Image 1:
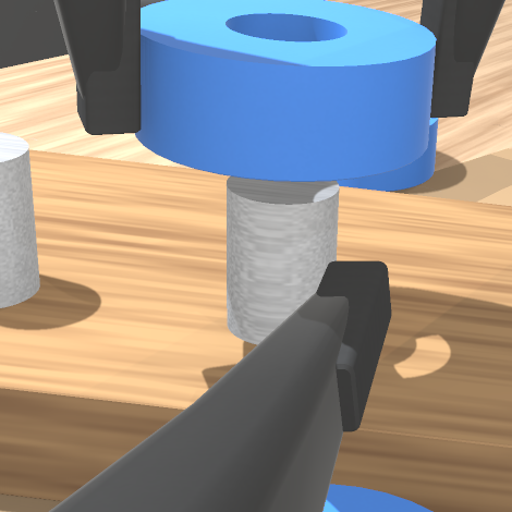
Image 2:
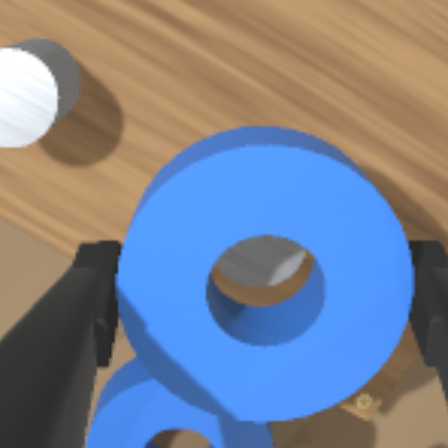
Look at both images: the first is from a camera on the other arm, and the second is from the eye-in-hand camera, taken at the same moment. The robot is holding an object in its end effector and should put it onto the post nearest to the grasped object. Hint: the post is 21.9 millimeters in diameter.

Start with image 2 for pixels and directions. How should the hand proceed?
It's lined up and straight, so slide it straight on.
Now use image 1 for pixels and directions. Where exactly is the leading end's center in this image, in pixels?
[284, 132]
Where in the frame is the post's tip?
[283, 184]
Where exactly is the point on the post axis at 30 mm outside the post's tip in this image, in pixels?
[286, 32]
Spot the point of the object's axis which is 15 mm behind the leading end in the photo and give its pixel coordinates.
[286, 55]
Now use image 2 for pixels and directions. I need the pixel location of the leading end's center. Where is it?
[260, 256]
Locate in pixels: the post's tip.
[258, 241]
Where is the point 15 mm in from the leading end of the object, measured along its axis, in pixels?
[264, 282]
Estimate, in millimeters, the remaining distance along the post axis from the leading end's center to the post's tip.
11 mm
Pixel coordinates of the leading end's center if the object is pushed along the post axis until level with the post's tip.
[258, 241]
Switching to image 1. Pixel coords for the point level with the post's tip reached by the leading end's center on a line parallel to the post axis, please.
[283, 184]
